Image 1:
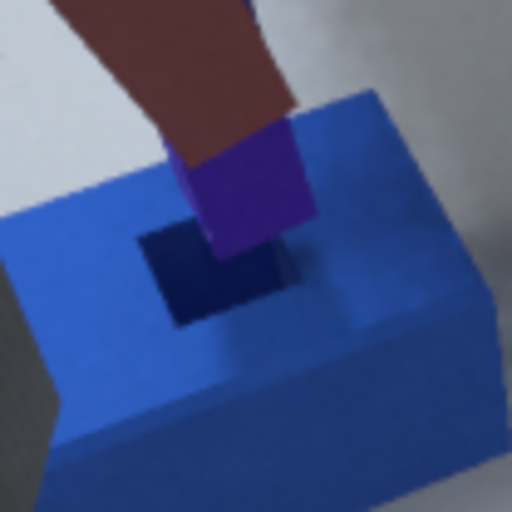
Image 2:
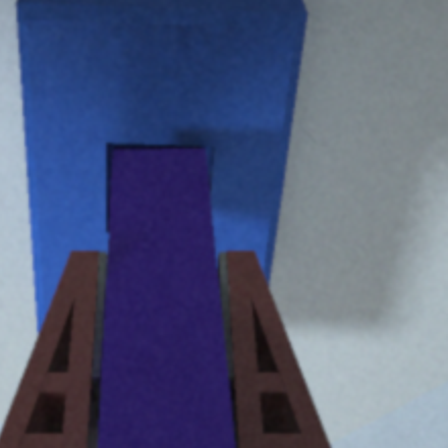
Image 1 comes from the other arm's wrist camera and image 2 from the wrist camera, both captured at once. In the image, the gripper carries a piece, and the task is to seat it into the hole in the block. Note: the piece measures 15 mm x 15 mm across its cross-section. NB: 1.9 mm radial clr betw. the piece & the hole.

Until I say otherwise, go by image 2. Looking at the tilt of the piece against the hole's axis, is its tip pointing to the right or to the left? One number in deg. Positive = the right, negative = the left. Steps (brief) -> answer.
Tip at (159, 186)
50 mm back along its center line: (164, 414)
If it were straight, that would be at (159, 399)
The difference has a component of 5.3 px to the right
At about 8.08 px/mm, that's 5.3 / 8.08 = 0.7 mm
Its back end leans asin(0.7 / 50) = 1° that way, so its tip points to the left
Answer: -1

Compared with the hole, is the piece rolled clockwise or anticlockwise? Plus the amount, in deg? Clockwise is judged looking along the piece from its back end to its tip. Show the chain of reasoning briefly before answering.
Across its tip, its midline runs from (114, 187) to (204, 186)
Matched to the hole, that would run from (114, 185) to (203, 187)
So it's rolled about 2° anticlockwise
Answer: 2 degrees anticlockwise

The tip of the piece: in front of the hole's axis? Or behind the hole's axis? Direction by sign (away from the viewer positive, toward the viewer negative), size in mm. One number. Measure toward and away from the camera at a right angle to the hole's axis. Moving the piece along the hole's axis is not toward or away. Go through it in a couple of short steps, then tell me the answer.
Image 2: tip at (159, 186), hole at (158, 191)
Image 1: tip at (249, 203), hole at (219, 259)
Let g be the gap along the axis, d the offset away from image 2's camera, and s the offset to the right in image 2
s ≈ 0.1 mm
In image 2 it looks -0.7 mm out along the axis: 0.52 g + 0.85 d = -0.7
In image 1 it looks 6.4 mm out along the axis: 0.66 g - 0.12 d - 0.74 s = 6.4
Solving: g = 8.7 mm, d = -6.1 mm
Answer: -6.1

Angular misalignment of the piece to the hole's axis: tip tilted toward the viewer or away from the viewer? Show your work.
If it were straight, the piece would be seen about 31° from end-on
It's seen about 34° from end-on
Its back end leans 34 - 31 = 3° away from the viewer, so its tip points toward the viewer
Answer: toward
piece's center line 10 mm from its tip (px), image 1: (233, 157)
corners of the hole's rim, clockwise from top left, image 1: (135, 237), (259, 192), (304, 281), (176, 329)
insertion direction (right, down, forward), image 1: [-0.01, 0.61, 0.79]
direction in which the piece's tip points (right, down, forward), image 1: [0.03, 0.58, 0.82]
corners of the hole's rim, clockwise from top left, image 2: (106, 142), (214, 146), (207, 236), (106, 233)
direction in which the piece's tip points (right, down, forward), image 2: [-0.02, -0.65, 0.76]
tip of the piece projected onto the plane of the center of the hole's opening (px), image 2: (159, 160)
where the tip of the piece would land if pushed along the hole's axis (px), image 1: (260, 243)

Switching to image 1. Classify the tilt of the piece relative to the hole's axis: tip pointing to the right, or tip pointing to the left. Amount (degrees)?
3 degrees right

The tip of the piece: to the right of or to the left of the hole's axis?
right

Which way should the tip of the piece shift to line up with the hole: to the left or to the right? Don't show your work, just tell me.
left
